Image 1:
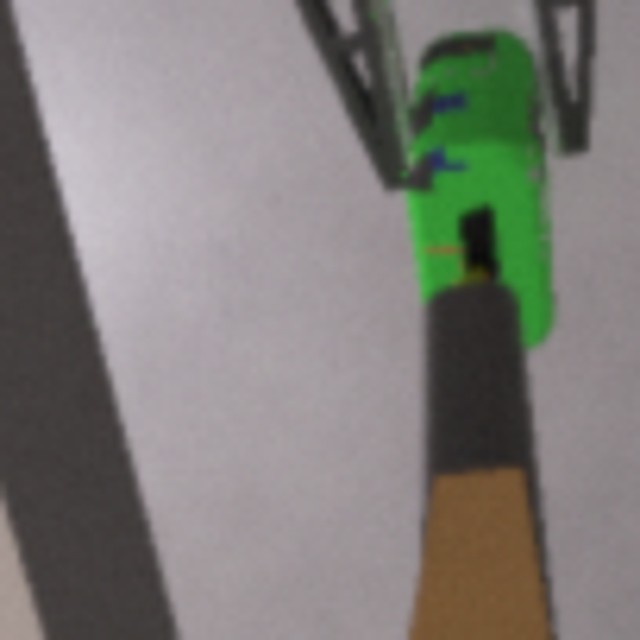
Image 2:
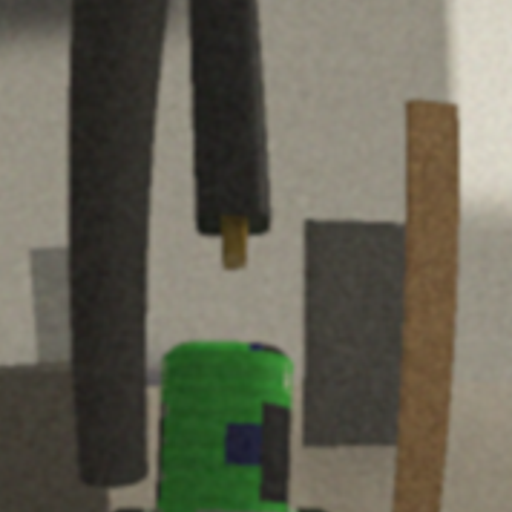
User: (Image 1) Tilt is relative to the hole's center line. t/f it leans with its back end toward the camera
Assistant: true
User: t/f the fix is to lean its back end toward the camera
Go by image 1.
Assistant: false
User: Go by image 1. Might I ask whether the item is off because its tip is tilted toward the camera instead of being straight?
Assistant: No
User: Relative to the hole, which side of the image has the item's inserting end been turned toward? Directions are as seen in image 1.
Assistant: Left
